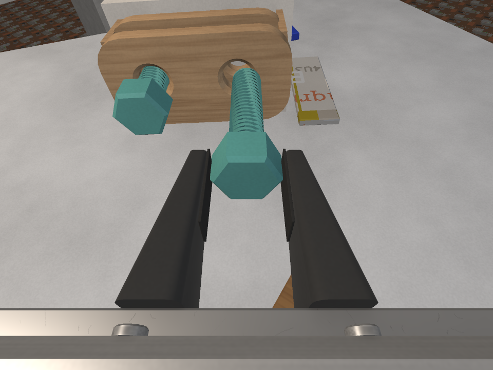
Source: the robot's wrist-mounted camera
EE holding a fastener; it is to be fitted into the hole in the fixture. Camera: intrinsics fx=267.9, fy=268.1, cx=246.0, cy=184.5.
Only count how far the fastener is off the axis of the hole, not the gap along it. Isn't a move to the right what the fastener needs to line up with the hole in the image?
No
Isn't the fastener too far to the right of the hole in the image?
Yes
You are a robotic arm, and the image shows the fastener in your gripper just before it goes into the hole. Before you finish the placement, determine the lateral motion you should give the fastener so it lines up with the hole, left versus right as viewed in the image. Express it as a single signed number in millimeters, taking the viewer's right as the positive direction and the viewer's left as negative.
-3.7 mm
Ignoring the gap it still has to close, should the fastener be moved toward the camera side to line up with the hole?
No
